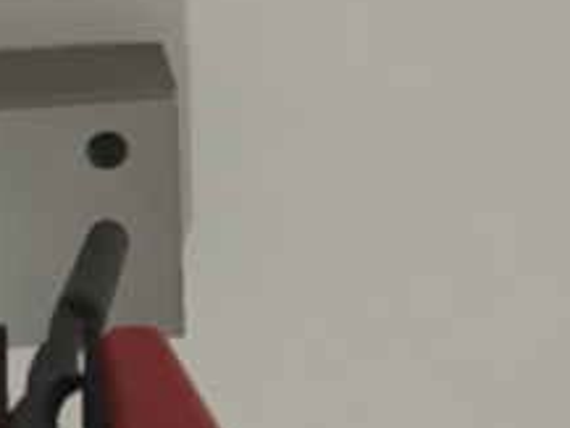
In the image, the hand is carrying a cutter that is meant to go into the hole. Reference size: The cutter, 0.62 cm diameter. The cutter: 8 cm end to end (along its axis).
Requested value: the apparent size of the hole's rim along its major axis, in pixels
43 px

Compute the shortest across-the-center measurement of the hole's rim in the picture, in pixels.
39 px

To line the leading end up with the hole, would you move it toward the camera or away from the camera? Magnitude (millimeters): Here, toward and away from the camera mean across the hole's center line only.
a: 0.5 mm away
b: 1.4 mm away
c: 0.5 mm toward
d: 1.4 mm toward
b

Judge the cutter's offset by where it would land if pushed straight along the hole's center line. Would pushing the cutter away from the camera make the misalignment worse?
No

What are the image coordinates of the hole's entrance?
(107, 150)

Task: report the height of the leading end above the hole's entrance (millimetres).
29.5 mm

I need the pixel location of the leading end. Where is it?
(108, 239)

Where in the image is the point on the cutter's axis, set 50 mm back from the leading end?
(61, 367)

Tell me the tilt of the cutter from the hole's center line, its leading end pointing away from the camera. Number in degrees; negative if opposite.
18

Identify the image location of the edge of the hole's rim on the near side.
(103, 131)

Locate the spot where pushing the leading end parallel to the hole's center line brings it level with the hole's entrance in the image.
(92, 145)

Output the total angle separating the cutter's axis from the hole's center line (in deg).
19°
